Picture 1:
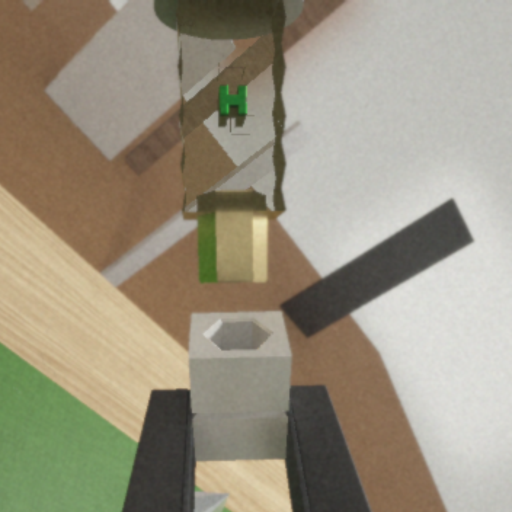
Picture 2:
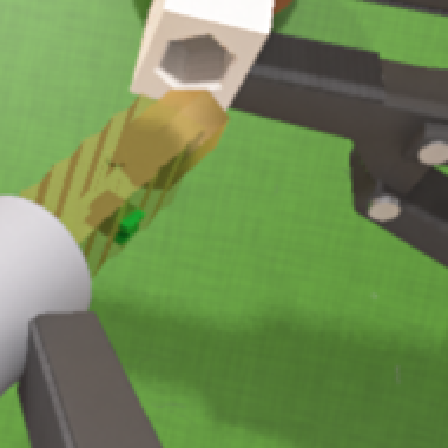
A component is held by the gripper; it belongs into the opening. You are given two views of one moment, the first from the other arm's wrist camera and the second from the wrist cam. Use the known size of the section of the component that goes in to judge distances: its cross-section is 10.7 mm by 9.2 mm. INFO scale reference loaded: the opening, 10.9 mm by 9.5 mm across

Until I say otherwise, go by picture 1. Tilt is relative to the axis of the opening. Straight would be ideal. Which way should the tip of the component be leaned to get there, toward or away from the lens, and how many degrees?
Away from the lens, 25°
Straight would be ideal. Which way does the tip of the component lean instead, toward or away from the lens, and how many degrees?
Toward the lens, 25°
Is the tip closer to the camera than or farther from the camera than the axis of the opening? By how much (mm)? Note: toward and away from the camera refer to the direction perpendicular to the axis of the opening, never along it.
closer, 1.6 mm
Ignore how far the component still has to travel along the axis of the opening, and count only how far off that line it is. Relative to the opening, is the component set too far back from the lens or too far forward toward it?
Too far forward toward the lens, 1.6 mm.
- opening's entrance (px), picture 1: (238, 333)
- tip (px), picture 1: (233, 282)
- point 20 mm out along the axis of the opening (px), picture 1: (237, 217)
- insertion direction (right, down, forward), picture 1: [0.02, 0.84, 0.54]
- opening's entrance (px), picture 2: (194, 64)
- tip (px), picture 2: (195, 115)
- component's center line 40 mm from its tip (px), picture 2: (24, 268)
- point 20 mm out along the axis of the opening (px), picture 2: (177, 155)
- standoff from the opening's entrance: 10.2 mm
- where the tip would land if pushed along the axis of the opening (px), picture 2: (203, 71)
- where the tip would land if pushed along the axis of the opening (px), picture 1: (233, 338)
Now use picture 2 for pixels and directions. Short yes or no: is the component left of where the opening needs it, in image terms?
No
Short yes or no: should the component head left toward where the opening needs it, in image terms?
Yes
